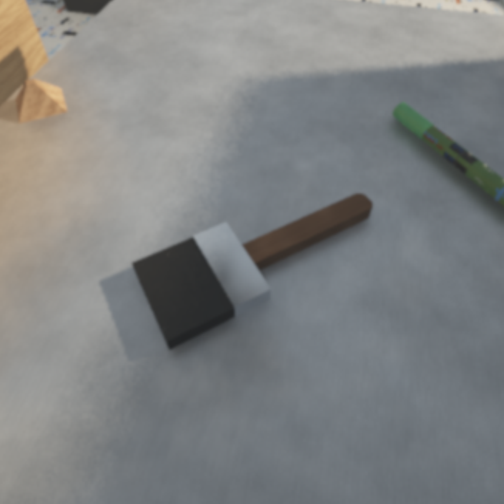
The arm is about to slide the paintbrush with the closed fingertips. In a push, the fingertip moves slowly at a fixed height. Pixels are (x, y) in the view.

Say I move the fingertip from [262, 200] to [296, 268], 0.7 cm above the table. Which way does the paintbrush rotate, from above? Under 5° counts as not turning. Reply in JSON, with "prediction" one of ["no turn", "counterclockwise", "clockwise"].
{"prediction": "clockwise"}
